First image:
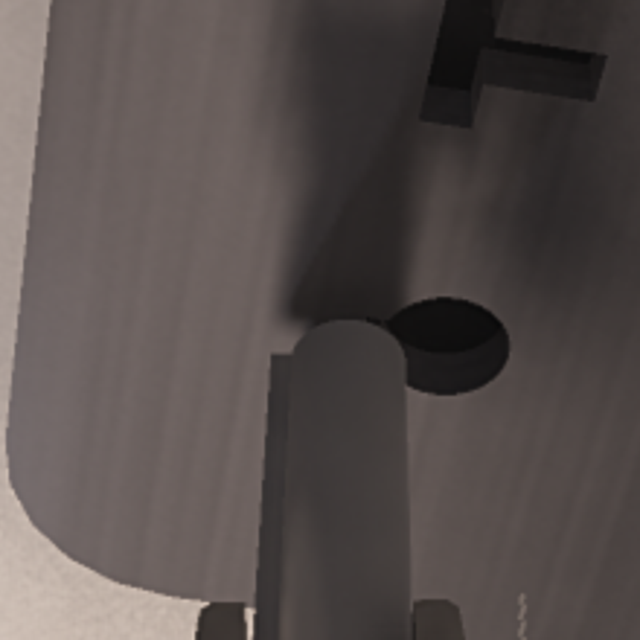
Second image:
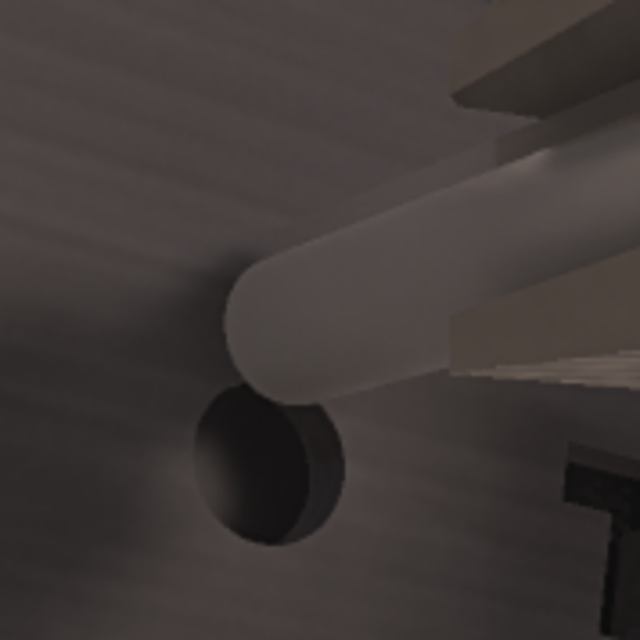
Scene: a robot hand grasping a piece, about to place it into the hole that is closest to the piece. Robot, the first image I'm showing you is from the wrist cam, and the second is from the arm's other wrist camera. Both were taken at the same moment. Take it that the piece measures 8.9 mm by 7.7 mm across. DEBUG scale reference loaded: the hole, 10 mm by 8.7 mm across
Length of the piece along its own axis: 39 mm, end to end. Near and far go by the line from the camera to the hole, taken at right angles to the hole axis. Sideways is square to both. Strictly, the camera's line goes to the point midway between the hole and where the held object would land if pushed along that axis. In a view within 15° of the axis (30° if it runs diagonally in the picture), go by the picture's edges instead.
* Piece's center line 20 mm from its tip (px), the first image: x=344, y=598
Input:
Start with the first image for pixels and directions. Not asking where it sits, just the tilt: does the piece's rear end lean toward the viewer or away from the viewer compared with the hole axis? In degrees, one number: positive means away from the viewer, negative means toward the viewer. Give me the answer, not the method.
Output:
-1
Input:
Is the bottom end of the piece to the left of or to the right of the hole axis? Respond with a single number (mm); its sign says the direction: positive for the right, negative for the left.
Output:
-6.5
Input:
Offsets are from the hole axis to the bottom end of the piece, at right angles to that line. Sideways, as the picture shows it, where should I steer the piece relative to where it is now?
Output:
Further right
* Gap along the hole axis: 1.9 mm
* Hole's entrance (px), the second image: x=270, y=461
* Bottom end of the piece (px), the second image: x=289, y=331
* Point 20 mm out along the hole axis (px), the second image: x=465, y=402
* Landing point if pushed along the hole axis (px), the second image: x=272, y=338
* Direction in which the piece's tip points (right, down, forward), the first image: [0.02, -0.48, 0.88]
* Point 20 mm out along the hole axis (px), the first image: x=449, y=585
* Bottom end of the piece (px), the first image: x=347, y=361
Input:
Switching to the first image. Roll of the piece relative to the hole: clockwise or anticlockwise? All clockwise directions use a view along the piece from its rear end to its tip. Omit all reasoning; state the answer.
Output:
Anticlockwise
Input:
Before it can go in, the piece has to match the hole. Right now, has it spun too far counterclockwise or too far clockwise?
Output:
counterclockwise
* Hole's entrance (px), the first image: x=444, y=347
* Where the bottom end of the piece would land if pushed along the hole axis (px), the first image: x=348, y=341
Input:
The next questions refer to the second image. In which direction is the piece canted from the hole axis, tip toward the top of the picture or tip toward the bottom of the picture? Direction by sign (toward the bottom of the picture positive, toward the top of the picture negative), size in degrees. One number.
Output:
-2
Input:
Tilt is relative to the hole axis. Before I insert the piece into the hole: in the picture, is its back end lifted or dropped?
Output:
Dropped
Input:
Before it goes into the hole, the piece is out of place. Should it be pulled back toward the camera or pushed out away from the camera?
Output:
Pulled back
